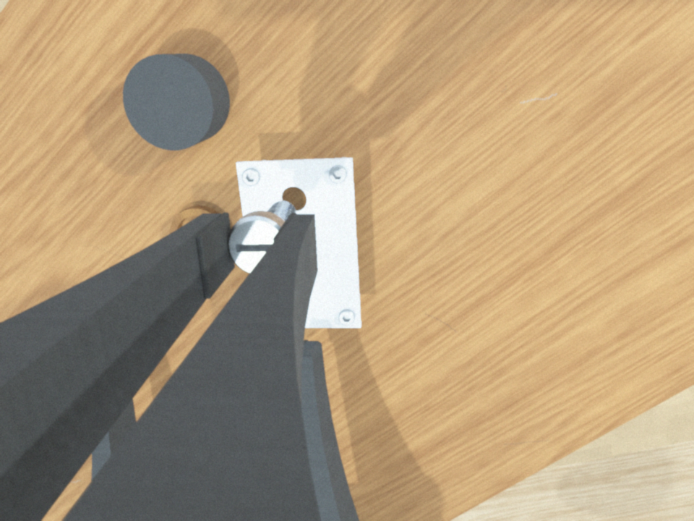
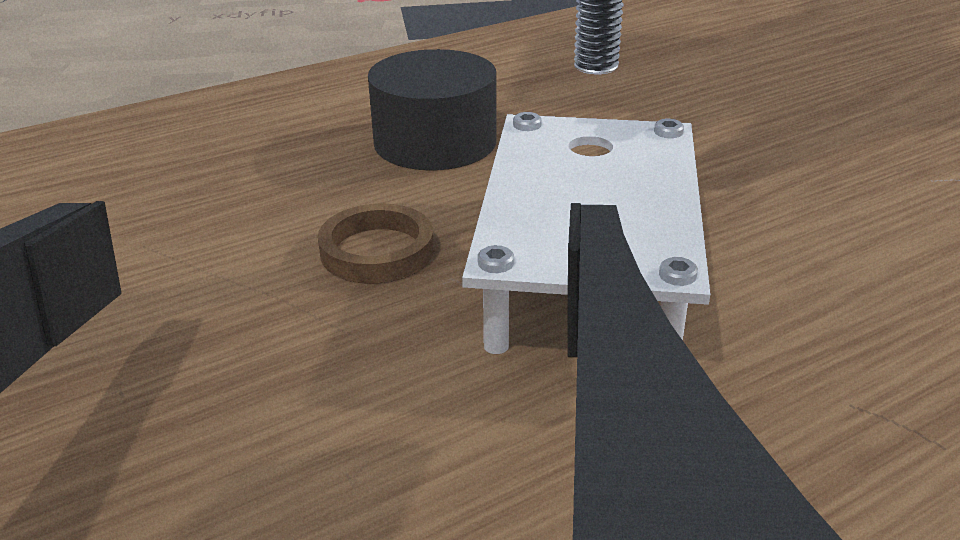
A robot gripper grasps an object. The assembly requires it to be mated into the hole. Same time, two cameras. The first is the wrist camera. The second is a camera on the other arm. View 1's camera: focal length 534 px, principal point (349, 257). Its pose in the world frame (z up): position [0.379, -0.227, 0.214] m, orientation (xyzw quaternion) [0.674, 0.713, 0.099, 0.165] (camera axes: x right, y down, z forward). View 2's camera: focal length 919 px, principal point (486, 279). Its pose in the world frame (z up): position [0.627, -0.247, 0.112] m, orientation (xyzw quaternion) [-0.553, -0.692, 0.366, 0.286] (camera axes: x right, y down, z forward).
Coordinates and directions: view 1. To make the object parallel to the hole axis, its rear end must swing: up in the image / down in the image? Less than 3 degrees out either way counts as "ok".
ok
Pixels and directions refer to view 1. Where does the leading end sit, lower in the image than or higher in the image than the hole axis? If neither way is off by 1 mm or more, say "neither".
neither
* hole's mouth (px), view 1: (293, 199)
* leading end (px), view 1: (283, 213)
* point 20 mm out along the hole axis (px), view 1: (282, 214)
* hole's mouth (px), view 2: (590, 146)
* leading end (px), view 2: (596, 66)
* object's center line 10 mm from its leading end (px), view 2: (598, 21)
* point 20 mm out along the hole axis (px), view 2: (595, 63)
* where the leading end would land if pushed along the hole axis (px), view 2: (591, 146)
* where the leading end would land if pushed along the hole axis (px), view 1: (294, 199)
